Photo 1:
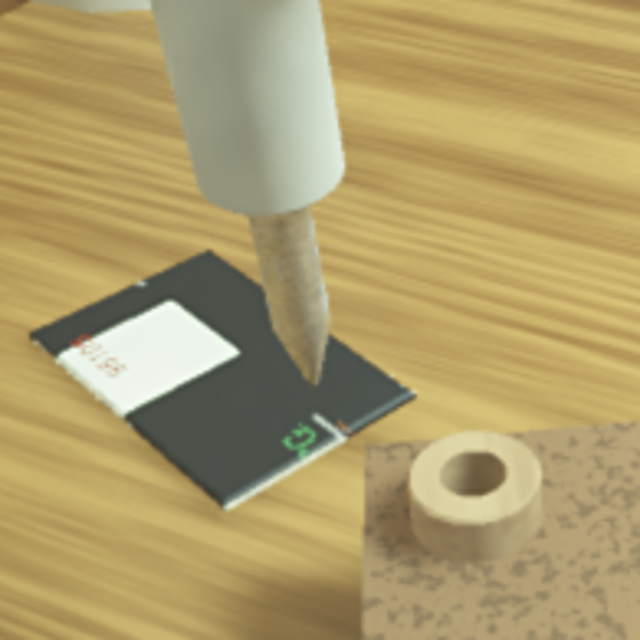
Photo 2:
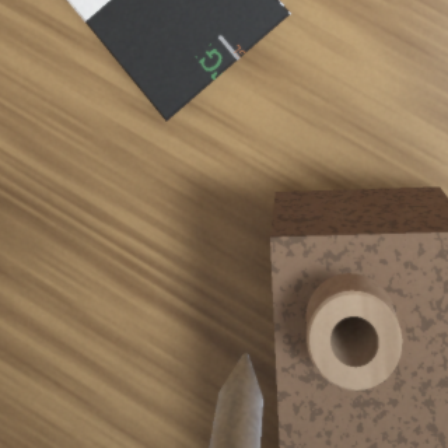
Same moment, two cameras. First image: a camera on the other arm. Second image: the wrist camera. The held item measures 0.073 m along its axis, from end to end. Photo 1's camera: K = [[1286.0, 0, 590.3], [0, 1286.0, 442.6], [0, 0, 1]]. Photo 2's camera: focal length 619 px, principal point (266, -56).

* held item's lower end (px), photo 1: (314, 383)
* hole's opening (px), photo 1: (473, 473)
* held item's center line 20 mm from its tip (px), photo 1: (282, 227)
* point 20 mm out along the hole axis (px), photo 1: (460, 324)
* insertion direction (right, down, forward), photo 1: [0.00, 0.74, 0.67]
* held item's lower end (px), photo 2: (245, 355)
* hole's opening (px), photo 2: (354, 341)
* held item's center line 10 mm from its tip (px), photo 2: (239, 410)
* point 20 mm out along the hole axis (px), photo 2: (369, 434)
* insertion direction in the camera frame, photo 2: [0.05, 0.08, 1.00]
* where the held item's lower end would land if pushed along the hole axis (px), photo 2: (251, 315)
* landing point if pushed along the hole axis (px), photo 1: (328, 460)
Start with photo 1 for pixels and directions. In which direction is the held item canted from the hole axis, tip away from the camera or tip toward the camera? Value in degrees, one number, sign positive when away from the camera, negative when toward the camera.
+5
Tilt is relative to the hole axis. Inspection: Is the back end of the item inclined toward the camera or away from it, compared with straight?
The back end is inclined 5° toward the camera.
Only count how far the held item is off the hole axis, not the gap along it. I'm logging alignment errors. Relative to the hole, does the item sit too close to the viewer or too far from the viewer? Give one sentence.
It sits too far from the viewer.
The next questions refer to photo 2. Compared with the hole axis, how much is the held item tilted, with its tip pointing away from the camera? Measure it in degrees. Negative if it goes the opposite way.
-5
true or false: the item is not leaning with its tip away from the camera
true
